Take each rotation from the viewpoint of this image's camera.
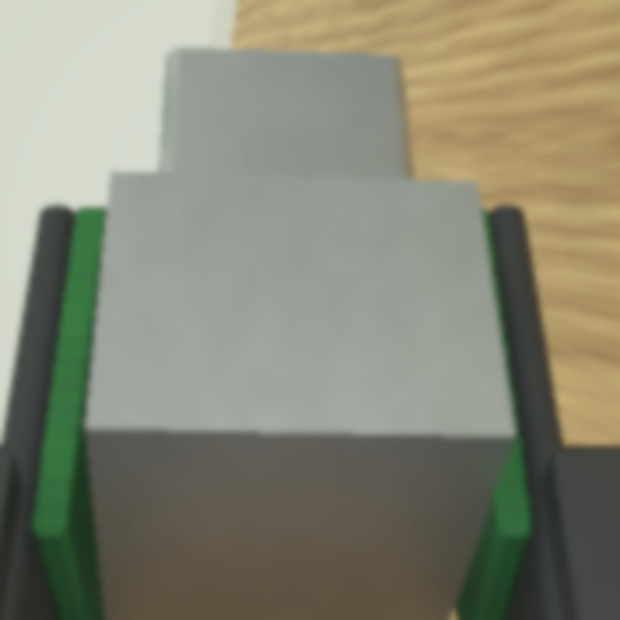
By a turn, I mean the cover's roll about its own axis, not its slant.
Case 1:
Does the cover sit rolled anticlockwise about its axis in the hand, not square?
No

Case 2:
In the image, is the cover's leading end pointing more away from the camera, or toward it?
Away

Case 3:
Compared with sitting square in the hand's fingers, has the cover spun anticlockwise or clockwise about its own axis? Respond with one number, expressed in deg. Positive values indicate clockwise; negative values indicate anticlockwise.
+3
